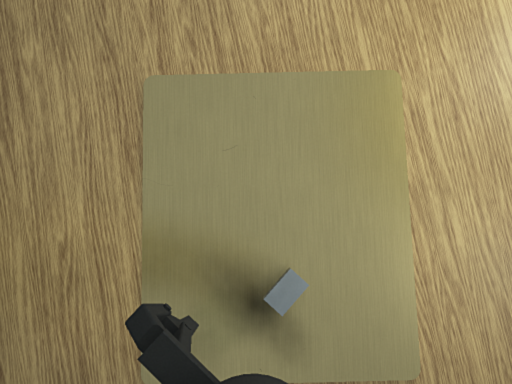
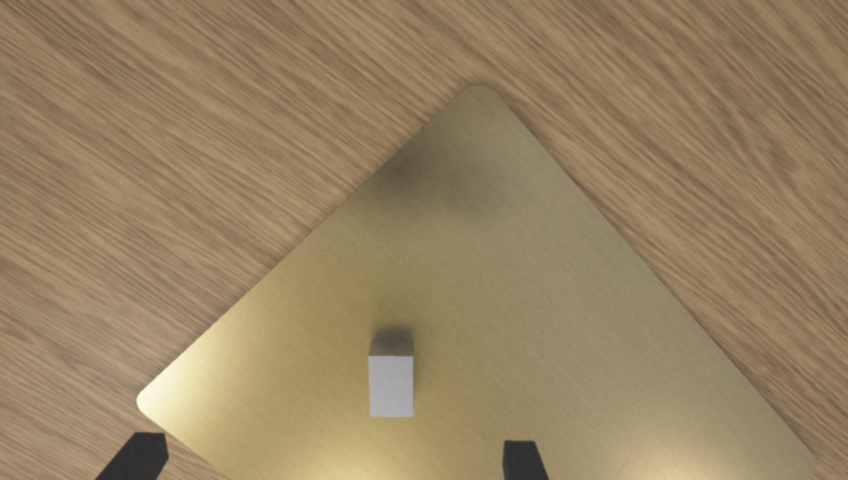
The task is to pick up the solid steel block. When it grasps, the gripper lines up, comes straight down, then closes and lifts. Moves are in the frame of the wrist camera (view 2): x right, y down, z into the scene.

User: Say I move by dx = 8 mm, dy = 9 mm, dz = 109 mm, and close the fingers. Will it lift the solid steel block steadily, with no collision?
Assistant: No

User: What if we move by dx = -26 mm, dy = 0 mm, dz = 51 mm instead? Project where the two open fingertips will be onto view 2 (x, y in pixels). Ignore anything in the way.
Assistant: [155, 399] and [415, 404]

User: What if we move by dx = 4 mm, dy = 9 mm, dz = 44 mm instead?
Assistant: [230, 429] and [497, 435]

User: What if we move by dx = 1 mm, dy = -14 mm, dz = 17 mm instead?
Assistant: [193, 385] and [499, 391]

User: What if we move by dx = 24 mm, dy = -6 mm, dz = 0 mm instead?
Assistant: [248, 424] and [584, 431]

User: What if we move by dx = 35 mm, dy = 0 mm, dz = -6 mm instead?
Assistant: [283, 453] and [631, 461]

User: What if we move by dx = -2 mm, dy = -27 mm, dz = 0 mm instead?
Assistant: [161, 355] and [497, 362]
